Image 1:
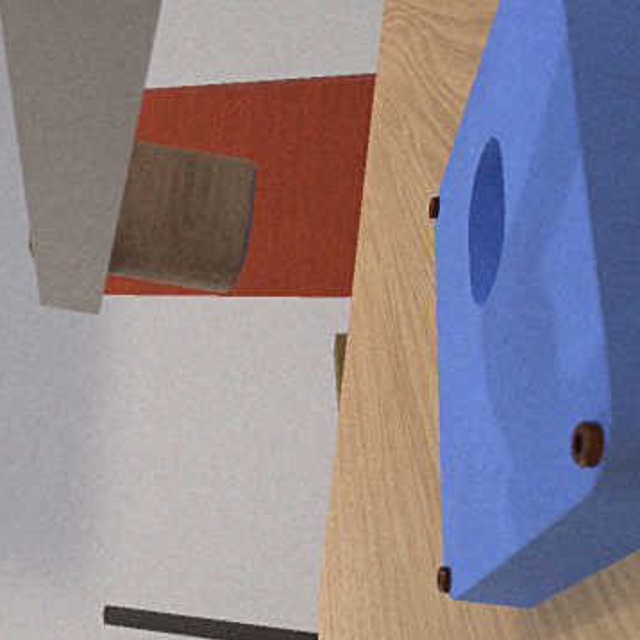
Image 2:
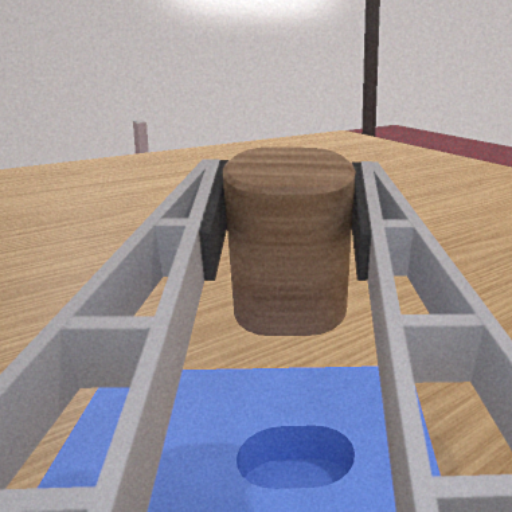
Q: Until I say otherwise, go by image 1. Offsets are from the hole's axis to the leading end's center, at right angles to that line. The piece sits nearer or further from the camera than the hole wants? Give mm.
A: Nearer, 1.5 mm.
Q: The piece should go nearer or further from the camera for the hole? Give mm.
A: Further, 1.5 mm.
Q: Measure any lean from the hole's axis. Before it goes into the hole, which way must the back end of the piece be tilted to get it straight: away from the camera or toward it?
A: The back end must be tilted 12° away from the camera.
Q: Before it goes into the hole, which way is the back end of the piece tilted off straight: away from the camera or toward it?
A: The back end is tilted 12° toward the camera.
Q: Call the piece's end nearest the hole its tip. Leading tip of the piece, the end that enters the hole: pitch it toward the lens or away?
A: Toward the lens
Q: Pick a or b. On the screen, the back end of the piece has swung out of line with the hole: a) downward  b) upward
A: b
